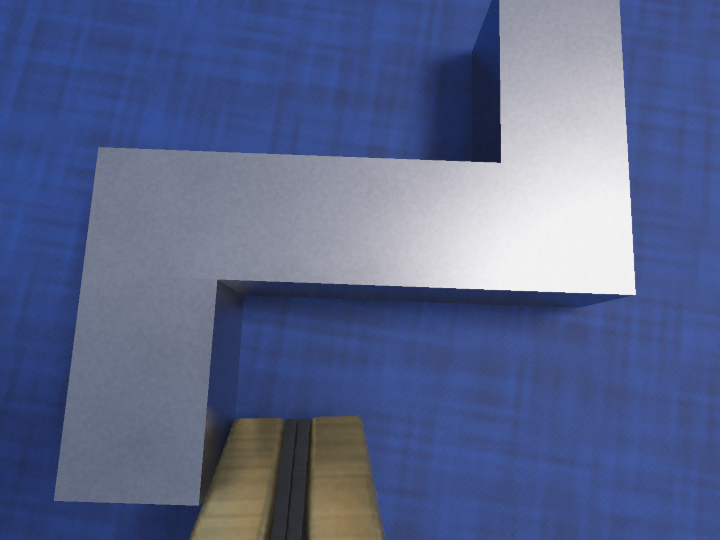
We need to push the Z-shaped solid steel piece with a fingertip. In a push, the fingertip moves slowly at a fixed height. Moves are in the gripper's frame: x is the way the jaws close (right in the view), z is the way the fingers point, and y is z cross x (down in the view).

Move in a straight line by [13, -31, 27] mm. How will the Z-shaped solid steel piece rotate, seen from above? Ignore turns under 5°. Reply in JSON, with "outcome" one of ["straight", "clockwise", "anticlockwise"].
{"outcome": "straight"}

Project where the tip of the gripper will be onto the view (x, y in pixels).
[364, 232]
